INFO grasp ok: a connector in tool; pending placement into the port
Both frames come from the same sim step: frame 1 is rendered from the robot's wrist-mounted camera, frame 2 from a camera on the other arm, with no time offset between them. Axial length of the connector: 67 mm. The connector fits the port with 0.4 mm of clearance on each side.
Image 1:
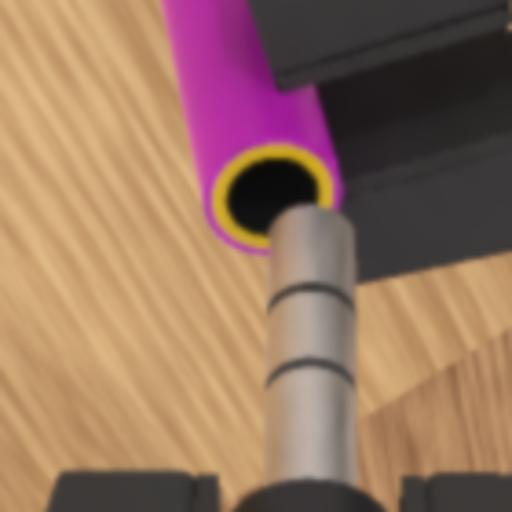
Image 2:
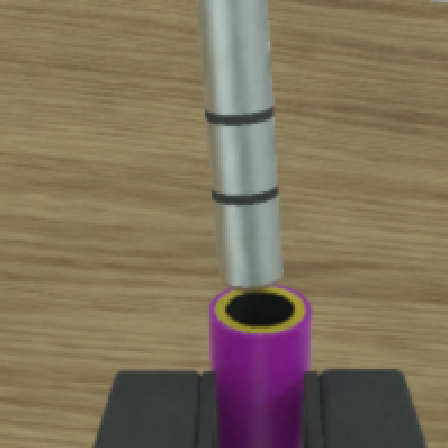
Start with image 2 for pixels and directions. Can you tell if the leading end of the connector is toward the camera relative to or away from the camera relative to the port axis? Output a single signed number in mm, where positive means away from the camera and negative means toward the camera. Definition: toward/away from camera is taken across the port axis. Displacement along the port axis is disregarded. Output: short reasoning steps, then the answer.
Image 2: tip at (251, 284), port at (260, 309)
Image 1: tip at (312, 230), port at (272, 197)
Let g be the gap along the axis, d the offset away from image 2's camera, and s the offset to the right in image 2
s ≈ -0.9 mm
In image 2 it looks 2.5 mm out along the axis: 0.85 g + 0.53 d = 2.5
In image 1 it looks 2.2 mm across the axis (right is positive): -1.0 d - 0.07 s = 2.2
Solving: g = 4.3 mm, d = -2.1 mm
Answer: -2.1
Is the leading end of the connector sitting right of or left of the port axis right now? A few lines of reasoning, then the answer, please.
Tip at (251, 284), port at (260, 309)
Gap along the axis ≈ 4.2 mm
Pushed straight in, it lands at (251, 320)
Its miss has a component of 8.7 px left
Scale that way ≈ 9.95 px/mm
Offset = 8.7 / 9.95 = 0.9 mm
Answer: Left
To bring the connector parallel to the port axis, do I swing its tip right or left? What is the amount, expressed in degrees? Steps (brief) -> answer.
Tip at (251, 284)
20 mm back along its center line: (237, 78)
If it were straight, that would be at (251, 91)
The difference has a component of 14.4 px left
At about 11.02 px/mm, that's 14.4 / 11.02 = 1.3 mm
Its rear end leans asin(1.3 / 20) = 4° that way, so its tip points right
Answer: Left, 4 deg
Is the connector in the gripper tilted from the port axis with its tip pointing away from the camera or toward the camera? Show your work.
If it were straight, the connector would be seen about 59° from end-on
It's seen about 70° from end-on
Its rear end leans 70 - 59 = 11° away from the camera, so its tip points toward the camera
Answer: Toward
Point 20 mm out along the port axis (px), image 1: (313, 362)
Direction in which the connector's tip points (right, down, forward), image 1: [0.00, -0.78, 0.62]
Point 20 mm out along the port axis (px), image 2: (260, 124)
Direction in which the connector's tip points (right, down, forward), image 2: [0.05, 0.88, 0.47]
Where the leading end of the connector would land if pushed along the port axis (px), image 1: (303, 197)
